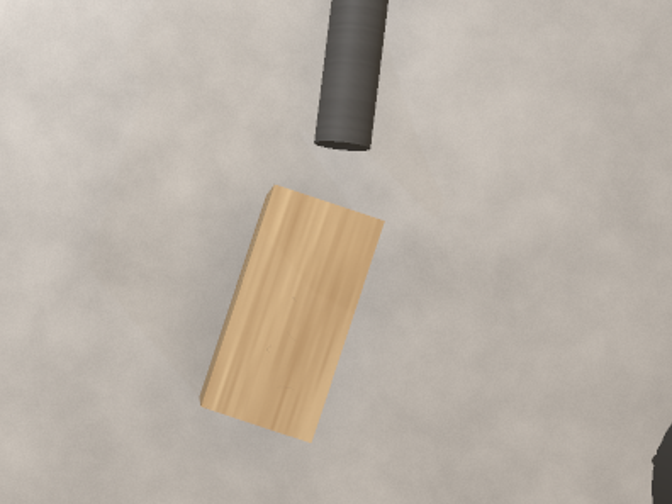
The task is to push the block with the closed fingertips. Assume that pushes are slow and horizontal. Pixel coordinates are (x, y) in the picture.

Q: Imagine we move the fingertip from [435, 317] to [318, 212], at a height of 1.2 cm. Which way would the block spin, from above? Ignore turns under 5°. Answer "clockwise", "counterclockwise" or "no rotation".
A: counterclockwise
